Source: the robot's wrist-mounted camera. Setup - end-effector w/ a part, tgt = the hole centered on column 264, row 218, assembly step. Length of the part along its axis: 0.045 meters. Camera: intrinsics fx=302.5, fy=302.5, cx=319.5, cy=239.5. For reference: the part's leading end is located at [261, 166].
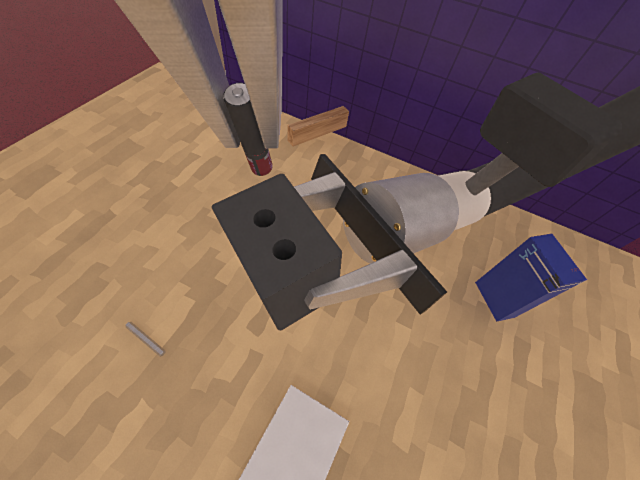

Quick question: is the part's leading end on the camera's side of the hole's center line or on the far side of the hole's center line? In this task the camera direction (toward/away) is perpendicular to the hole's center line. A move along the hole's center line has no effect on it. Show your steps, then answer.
Tip at [261, 166], hole at [264, 218]
Gap along the axis ≈ 17.5 mm
Pushed straight in, it lands at [267, 190]
Its miss has a component of 25.8 px away from the camera
Scale that way ≈ 1.54 px/mm
Offset = 25.8 / 1.54 = 16.8 mm
So: Far side
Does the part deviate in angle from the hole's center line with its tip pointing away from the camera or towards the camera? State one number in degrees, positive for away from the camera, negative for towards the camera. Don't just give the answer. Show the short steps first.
If it were straight, the part would be seen about 45° from end-on
It's seen about 35° from end-on
Its tail end leans 45 - 35 = 10° towards the camera, so its tip points away from the camera
So: 10
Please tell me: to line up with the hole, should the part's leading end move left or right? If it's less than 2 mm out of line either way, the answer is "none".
Left
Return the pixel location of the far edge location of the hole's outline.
[262, 209]
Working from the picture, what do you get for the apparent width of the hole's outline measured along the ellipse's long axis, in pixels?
23
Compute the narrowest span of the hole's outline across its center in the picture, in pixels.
18
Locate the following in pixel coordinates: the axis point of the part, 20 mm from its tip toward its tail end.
[253, 139]
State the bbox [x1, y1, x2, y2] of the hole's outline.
[253, 209, 275, 227]
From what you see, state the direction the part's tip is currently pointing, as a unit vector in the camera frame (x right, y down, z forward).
[0.00, 0.34, 0.94]
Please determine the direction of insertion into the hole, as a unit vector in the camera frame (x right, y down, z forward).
[0.02, 0.51, 0.86]
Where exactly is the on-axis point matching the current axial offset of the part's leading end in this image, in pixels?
[257, 196]
